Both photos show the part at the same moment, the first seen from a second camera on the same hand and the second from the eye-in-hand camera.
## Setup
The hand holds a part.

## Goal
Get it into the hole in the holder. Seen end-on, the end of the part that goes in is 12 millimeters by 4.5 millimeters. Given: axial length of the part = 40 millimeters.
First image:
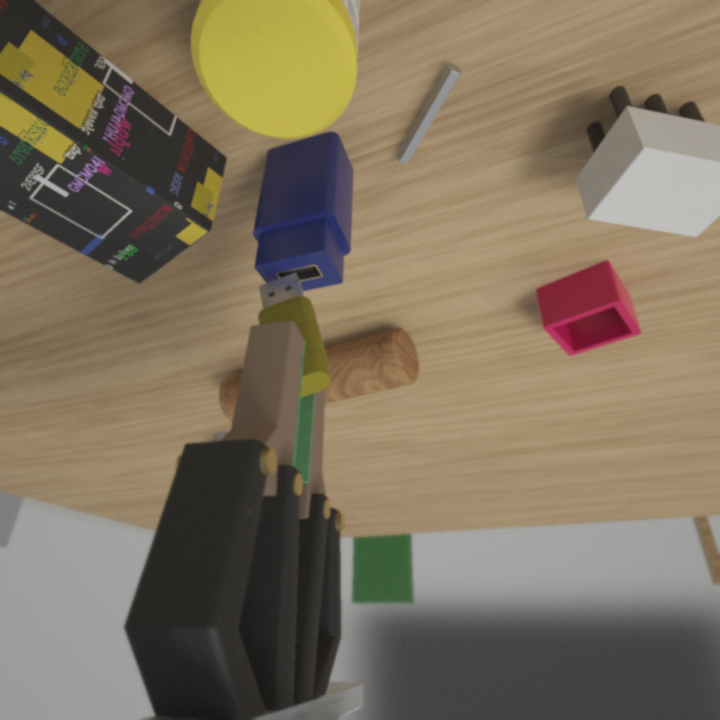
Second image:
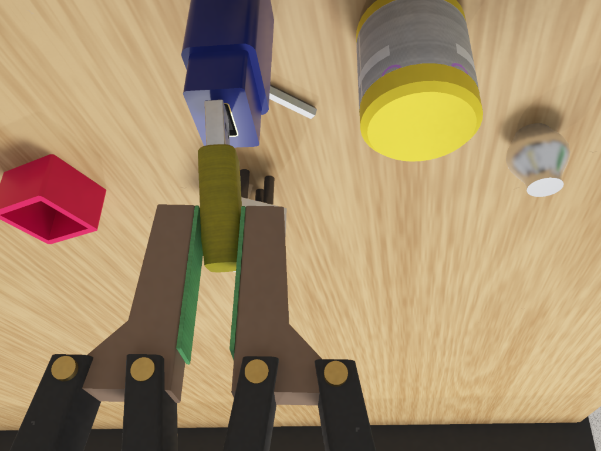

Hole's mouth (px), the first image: (299, 274)
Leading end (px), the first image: (279, 283)
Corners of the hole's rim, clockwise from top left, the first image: (276, 273), (315, 265), (322, 275), (284, 283)
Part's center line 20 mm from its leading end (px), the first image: (290, 331)
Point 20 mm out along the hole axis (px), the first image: (293, 330)
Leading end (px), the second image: (216, 110)
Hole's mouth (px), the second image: (223, 120)
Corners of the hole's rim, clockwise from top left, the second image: (207, 104), (227, 103), (237, 135), (219, 136)
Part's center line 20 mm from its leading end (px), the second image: (220, 186)
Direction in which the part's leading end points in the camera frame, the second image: [-0.08, -0.97, 0.22]
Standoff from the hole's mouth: 2.0 mm
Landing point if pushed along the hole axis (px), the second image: (217, 104)
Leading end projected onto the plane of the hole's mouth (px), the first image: (280, 278)
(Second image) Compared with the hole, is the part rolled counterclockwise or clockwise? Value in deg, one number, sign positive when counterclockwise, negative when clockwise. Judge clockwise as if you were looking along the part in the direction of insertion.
-6
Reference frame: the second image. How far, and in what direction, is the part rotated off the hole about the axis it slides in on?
6 degrees clockwise
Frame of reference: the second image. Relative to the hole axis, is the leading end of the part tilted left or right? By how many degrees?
9° left
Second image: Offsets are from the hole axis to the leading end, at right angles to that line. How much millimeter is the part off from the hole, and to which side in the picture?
1.9 mm to the left
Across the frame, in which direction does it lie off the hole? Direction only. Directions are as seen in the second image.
left
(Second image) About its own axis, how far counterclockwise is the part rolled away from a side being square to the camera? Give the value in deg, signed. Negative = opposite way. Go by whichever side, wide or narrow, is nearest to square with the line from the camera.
+7
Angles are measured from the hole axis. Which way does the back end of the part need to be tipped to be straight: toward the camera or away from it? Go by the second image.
The back end needs to be tipped toward the camera.
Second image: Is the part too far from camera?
No
